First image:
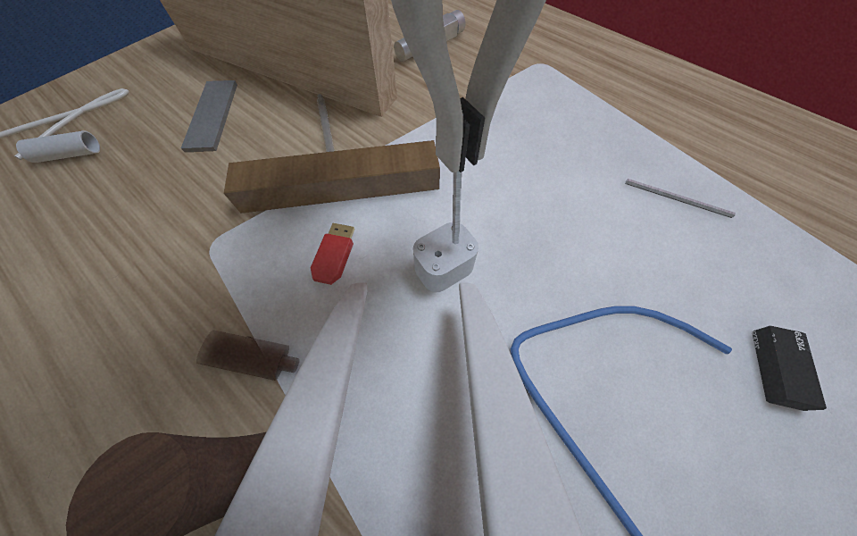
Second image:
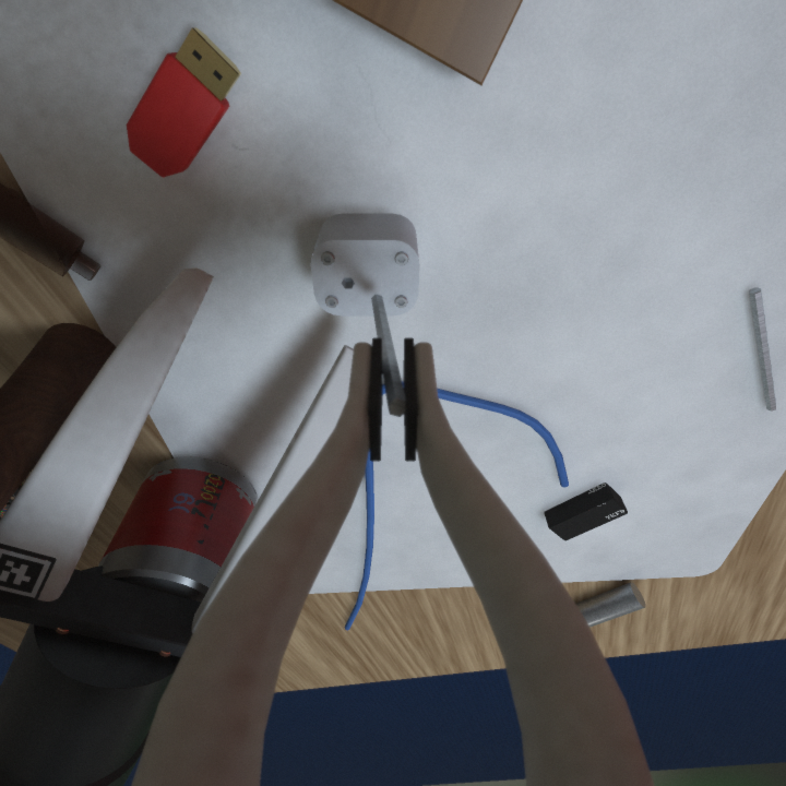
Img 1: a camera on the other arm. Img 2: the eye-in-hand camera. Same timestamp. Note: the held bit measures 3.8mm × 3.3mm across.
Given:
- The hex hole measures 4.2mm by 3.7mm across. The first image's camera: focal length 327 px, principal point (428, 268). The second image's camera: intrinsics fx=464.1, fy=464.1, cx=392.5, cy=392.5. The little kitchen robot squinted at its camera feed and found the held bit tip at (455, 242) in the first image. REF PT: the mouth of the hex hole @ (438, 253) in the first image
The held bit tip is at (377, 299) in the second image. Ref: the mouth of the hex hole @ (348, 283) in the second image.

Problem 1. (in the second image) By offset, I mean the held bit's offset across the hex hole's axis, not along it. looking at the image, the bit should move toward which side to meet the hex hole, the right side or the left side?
the left side
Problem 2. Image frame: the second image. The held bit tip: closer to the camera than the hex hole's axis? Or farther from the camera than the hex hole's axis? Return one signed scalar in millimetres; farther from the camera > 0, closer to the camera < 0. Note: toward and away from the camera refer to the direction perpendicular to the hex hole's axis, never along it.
0.8
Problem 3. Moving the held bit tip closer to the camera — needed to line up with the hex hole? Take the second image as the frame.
yes
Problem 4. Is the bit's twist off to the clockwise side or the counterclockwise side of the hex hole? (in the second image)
clockwise
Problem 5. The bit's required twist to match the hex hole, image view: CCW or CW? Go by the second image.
CCW
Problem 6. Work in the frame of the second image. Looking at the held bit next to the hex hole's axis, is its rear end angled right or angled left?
right
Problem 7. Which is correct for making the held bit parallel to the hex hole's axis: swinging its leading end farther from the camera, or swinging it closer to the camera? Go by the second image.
closer
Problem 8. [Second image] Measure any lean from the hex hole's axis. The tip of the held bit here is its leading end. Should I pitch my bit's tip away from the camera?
No.
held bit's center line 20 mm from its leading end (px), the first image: (456, 212)
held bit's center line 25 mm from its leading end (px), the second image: (382, 327)
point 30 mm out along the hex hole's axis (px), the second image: (339, 335)
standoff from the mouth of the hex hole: 6.8 mm
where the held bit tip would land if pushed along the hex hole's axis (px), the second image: (377, 289)
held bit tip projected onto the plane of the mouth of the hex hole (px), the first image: (454, 248)
